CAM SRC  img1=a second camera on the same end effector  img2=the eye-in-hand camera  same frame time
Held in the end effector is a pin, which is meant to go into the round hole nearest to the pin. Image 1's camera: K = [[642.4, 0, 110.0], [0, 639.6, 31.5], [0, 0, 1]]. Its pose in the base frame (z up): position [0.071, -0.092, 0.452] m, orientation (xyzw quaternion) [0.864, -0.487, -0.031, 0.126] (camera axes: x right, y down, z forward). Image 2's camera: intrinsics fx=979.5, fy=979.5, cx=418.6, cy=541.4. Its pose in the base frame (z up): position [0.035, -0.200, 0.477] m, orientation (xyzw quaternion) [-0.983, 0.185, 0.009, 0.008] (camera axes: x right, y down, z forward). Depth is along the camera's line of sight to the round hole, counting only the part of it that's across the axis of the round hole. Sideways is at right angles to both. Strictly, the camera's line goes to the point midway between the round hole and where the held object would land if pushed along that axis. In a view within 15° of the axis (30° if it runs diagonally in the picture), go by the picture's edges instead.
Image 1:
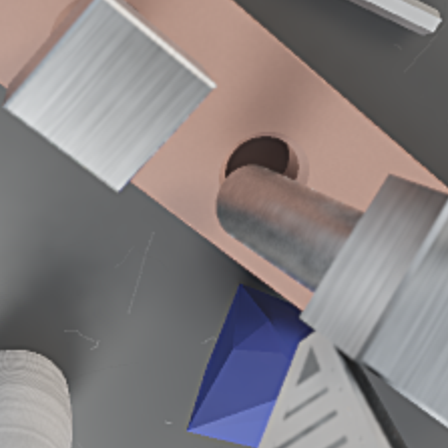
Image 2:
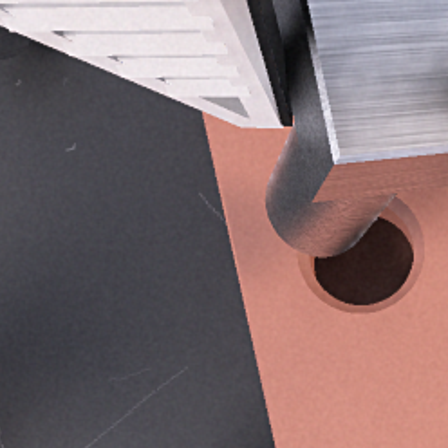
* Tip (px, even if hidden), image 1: [243, 199]
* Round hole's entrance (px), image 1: [264, 174]
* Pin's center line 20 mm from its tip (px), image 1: [310, 236]
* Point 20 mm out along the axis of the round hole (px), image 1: [300, 229]
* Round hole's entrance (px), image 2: [360, 249]
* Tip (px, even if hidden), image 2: [314, 209]
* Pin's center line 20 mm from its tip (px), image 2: [350, 152]
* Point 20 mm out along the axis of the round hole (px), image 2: [347, 198]
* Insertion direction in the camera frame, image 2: [0.02, 0.01, 1.00]
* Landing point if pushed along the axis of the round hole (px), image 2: [321, 228]
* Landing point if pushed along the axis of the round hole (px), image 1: [233, 179]

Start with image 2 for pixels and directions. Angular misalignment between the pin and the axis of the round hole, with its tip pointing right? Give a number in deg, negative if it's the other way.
-18

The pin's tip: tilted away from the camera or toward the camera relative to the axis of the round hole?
Away

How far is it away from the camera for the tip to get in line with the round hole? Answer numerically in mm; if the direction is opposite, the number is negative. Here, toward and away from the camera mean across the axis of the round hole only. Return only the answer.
-5

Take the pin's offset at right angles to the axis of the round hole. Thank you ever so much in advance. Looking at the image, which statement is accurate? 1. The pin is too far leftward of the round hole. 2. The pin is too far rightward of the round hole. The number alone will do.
1

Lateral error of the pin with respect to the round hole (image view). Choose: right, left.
Left
